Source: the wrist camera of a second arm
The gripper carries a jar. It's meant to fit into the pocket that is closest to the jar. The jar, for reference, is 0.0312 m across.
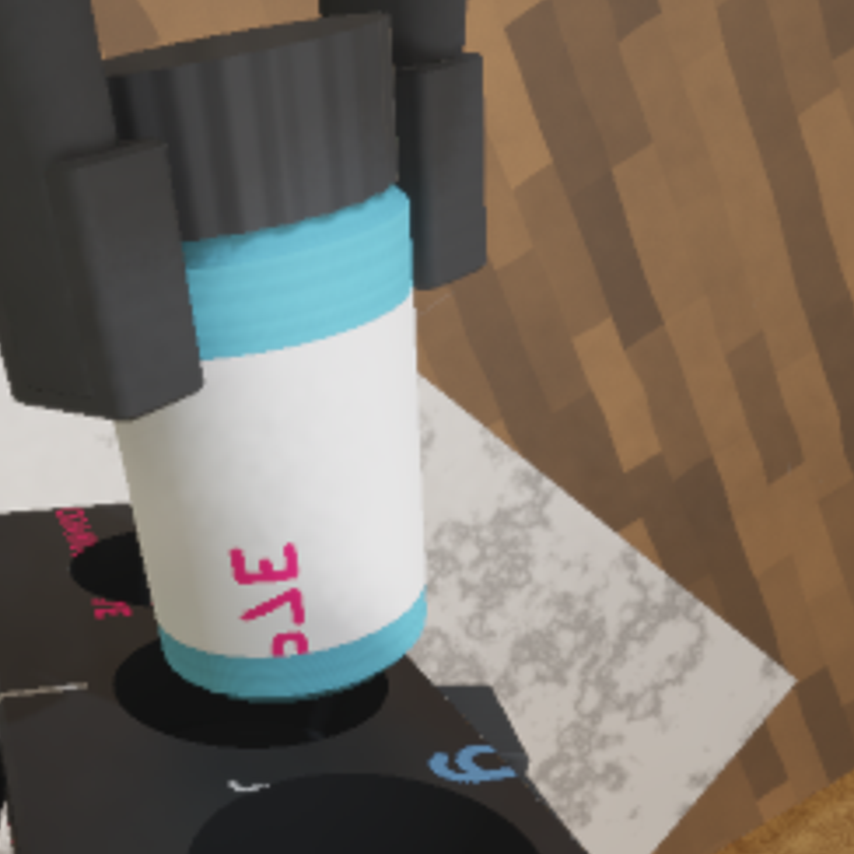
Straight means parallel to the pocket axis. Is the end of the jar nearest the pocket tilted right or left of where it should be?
right
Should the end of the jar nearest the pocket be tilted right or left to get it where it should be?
left
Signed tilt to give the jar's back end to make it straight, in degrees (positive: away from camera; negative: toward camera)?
+5°
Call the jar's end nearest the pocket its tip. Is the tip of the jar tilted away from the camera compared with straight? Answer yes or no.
yes
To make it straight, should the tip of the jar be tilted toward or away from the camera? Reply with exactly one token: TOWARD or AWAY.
TOWARD
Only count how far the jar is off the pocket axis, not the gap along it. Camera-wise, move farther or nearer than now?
Farther
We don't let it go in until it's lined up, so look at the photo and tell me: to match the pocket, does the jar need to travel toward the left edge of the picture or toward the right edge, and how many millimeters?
Toward the left edge, 5.3 mm
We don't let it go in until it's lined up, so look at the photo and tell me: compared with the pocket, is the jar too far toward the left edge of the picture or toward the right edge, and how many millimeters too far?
Toward the right edge, 5.3 mm
